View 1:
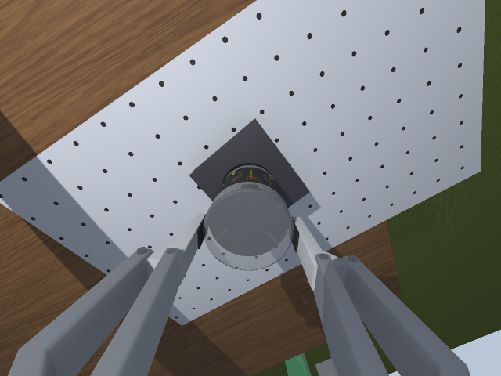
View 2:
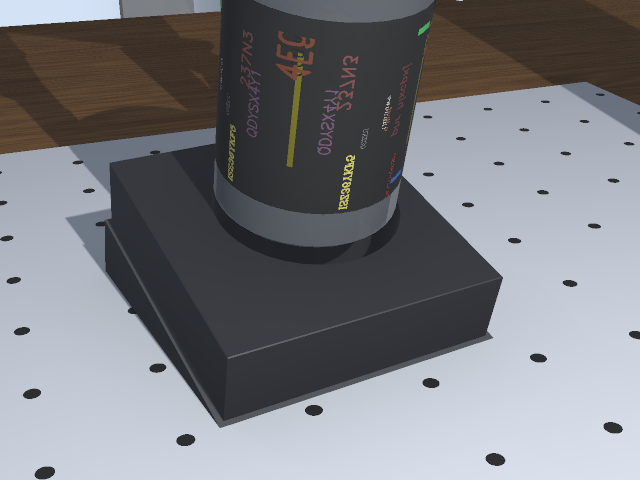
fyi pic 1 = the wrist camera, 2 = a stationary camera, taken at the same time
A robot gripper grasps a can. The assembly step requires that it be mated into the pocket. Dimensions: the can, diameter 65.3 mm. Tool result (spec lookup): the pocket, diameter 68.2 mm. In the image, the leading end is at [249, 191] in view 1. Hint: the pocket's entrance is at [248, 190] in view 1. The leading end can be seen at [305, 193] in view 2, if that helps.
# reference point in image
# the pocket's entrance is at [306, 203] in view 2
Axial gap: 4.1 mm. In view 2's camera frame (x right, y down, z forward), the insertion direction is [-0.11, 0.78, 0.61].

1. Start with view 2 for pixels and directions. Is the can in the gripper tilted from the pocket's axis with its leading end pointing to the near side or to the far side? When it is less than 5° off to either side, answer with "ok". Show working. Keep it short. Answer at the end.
If it were straight, the can would be seen about 55° from end-on
It's seen about 55° from end-on
Its tail end leans 55 - 55 = 0°
So: ok
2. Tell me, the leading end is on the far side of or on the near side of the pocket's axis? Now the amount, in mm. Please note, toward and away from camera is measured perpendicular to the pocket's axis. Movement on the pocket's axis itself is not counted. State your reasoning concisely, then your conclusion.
View 2: leading end at [305, 193], pocket at [306, 203]
View 1: leading end at [249, 191], pocket at [248, 190]
Let g be the gap along the axis, d the offset away from view 2's camera, and s the offset to the right in view 2
s ≈ -1.1 mm
In view 2 it looks 3.5 mm out along the axis: 0.81 g + 0.58 d = 3.5
In view 1 it looks 1.3 mm out along the axis: 0.28 g + 0.94 d + 0.17 s = 1.3
Solving: g = 4.1 mm, d = 0.4 mm
So: 0.4 mm to the far side
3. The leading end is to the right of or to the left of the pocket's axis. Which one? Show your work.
Leading end at [305, 193], pocket at [306, 203]
Gap along the axis ≈ 4.1 mm
Pushed straight in, it lands at [303, 202]
Its miss has a component of 3.0 px left
Scale that way ≈ 2.78 px/mm
Offset = 3.0 / 2.78 = 1.1 mm
So: Left
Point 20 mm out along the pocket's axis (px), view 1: [248, 195]
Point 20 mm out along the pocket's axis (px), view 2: [312, 157]
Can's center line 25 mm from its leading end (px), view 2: [312, 133]
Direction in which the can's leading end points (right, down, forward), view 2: [-0.11, 0.78, 0.61]
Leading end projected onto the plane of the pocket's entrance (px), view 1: [249, 190]
